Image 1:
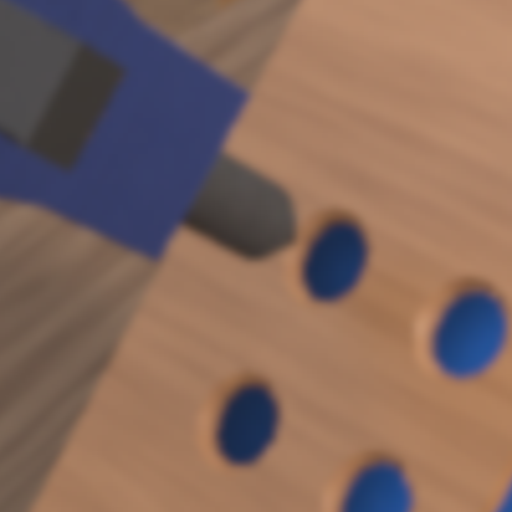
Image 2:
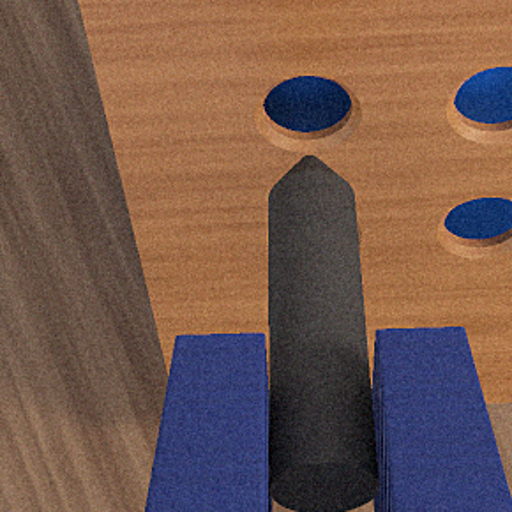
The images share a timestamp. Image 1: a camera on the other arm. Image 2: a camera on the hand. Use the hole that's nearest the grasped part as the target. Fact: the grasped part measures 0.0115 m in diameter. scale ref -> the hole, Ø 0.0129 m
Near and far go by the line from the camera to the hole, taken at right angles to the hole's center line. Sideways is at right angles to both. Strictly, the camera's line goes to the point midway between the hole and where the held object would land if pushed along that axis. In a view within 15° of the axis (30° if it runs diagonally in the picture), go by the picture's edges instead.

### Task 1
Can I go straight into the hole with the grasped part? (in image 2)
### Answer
Yes. It's lined up and straight, so slide it straight in.
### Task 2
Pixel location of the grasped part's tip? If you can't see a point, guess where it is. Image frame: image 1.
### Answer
[290, 238]
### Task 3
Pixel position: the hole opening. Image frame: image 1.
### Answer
[326, 258]
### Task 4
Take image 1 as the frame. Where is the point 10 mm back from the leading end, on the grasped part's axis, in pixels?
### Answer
[248, 214]
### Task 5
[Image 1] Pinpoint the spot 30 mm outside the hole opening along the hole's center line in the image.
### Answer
[198, 187]
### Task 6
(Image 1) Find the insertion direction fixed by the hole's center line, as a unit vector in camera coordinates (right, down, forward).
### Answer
[0.50, 0.22, 0.84]
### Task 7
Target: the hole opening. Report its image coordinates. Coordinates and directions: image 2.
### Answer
[307, 115]
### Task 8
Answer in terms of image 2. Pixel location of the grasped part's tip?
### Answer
[309, 161]
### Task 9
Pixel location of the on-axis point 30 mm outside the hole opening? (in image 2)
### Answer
[315, 287]
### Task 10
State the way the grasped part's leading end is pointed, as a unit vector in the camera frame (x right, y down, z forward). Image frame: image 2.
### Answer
[-0.03, -0.69, 0.72]
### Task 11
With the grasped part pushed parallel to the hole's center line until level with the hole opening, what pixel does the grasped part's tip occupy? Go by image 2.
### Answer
[307, 115]
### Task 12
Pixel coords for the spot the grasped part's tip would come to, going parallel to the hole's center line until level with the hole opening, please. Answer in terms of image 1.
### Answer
[326, 258]
